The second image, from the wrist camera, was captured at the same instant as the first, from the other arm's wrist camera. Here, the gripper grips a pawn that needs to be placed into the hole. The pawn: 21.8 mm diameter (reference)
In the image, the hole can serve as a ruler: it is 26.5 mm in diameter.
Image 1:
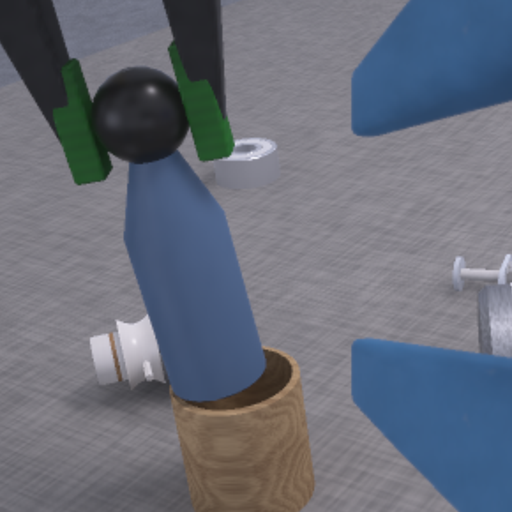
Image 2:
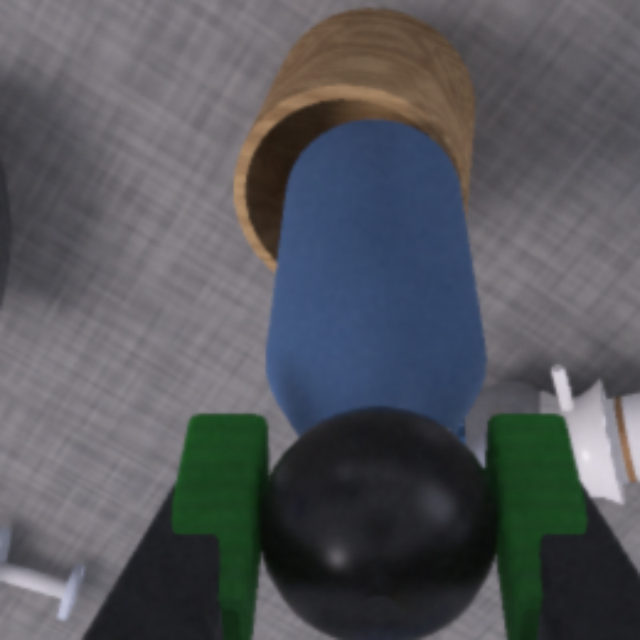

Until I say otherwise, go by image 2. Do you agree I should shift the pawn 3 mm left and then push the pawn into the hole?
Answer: Not yet. Tilt the pawn's back end 6° left, pivoting on its leading end. Then make that move, and guide it straight in.
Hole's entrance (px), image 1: (234, 377)
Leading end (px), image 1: (219, 375)
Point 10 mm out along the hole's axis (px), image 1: (228, 339)
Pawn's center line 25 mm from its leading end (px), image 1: (190, 278)
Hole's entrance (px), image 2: (349, 201)
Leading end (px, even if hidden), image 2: (373, 201)
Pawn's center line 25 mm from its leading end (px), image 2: (375, 301)
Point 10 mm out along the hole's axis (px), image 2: (339, 236)
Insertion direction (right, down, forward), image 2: [0.10, -0.56, 0.82]
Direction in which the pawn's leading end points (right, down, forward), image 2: [0.00, -0.56, 0.83]
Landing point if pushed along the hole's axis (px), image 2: (374, 197)
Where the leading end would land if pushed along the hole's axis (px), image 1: (220, 380)
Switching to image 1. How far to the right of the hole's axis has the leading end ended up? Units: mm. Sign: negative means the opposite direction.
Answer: -3
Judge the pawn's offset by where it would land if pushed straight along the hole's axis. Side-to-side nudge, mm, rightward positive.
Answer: 3 mm
